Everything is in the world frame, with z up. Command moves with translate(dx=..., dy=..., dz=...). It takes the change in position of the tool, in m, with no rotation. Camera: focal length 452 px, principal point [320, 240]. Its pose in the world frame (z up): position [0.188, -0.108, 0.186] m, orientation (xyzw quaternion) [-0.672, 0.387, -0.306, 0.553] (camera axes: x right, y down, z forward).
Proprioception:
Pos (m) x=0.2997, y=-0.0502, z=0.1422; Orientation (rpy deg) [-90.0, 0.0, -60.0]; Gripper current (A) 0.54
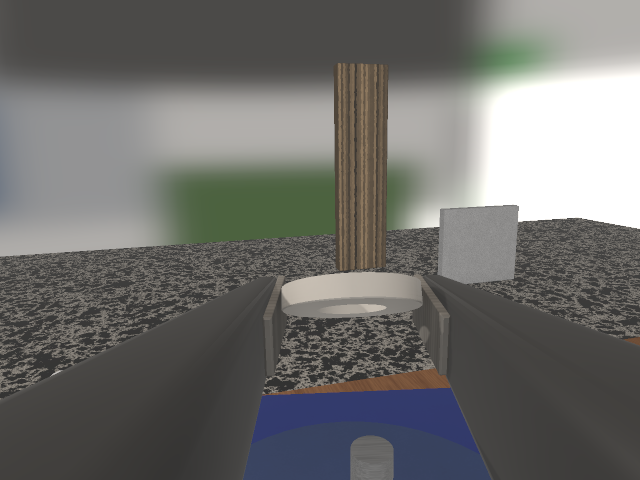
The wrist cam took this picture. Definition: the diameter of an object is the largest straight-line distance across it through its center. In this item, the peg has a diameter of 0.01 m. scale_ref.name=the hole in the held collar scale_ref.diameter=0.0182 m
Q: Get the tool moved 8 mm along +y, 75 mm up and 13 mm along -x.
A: translate(dx=-0.0130, dy=0.0080, dz=0.0750)
